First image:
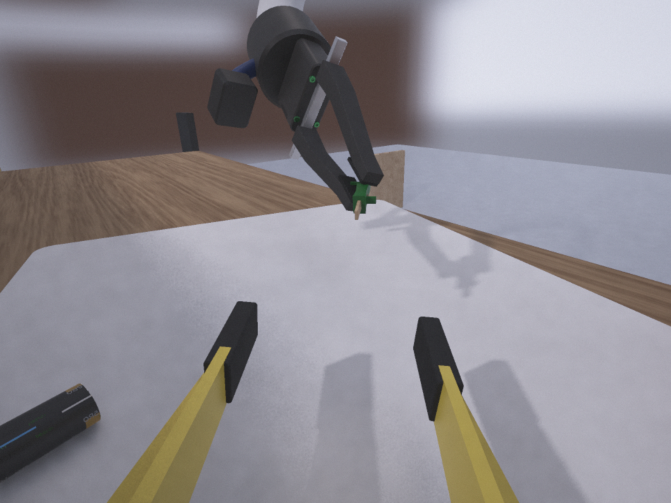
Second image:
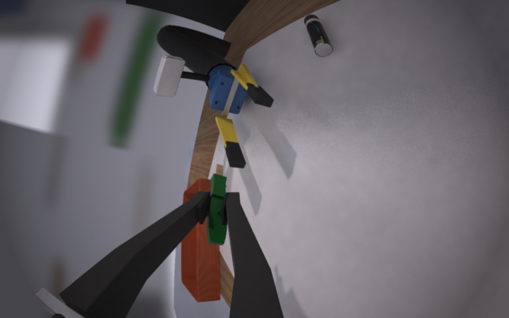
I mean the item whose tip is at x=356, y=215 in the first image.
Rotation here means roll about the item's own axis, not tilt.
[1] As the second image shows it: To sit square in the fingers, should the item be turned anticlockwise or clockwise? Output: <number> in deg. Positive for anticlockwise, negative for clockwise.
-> 29

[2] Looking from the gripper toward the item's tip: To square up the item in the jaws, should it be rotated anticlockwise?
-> Yes
